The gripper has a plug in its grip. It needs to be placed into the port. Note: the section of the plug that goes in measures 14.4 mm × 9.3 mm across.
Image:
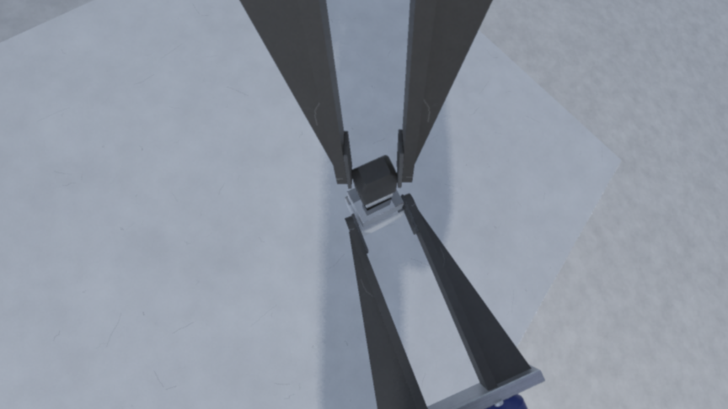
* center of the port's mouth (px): [375, 197]
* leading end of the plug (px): [375, 194]
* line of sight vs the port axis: 14 degrees
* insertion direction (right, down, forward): [-0.01, 0.23, 0.97]
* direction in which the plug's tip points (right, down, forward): [0.03, 0.21, 0.98]
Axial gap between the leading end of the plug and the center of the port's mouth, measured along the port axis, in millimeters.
Can't tell exactly when looking along the axis: about 0 to 19 mm. A look from the side would settle it.
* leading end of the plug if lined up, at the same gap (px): [375, 194]
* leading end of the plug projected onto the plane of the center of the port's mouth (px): [375, 197]
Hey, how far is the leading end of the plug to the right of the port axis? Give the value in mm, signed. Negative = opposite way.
0.0
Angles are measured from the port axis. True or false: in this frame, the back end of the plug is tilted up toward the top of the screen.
False
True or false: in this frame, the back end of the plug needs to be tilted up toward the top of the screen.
True
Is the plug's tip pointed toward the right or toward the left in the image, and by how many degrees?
Toward the right, 2°
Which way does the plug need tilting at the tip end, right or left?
Left
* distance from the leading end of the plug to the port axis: 0.0 mm
